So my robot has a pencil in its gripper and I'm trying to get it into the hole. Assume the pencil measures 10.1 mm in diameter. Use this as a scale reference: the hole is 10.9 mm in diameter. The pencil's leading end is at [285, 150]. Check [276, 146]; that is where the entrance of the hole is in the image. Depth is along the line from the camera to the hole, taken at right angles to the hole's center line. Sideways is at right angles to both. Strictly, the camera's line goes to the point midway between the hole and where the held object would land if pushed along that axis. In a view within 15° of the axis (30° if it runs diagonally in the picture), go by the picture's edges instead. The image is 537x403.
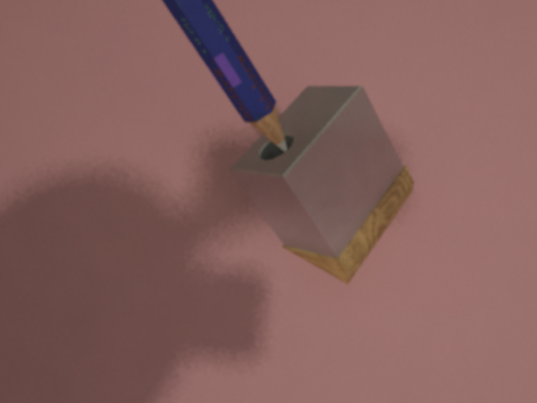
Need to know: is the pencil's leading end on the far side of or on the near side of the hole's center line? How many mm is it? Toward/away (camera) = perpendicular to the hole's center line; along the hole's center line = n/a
8.3 mm to the near side
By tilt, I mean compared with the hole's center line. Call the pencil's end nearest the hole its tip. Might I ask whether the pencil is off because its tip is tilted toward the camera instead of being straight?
Yes
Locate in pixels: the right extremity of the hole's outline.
[292, 136]
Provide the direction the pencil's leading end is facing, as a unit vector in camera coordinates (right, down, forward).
[0.42, 0.74, 0.52]
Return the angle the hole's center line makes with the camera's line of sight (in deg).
63
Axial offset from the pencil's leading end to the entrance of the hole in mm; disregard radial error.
1.8 mm
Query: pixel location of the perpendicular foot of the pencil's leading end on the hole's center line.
[273, 142]
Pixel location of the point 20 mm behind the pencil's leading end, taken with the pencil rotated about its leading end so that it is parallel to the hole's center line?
[248, 92]
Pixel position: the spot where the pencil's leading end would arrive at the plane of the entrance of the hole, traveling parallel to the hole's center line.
[288, 155]
